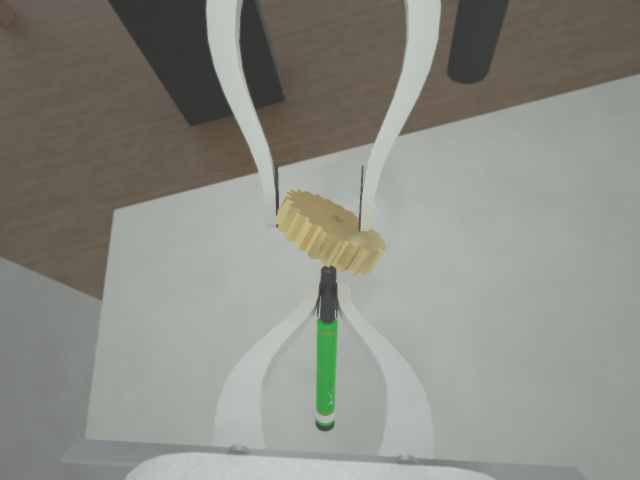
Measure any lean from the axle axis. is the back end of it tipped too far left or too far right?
right
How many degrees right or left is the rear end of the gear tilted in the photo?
27° right.
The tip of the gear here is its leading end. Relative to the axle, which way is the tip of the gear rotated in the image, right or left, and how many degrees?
Left, 27 degrees
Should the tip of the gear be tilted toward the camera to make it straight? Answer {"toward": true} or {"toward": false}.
{"toward": true}
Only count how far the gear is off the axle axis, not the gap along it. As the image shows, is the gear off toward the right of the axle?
No
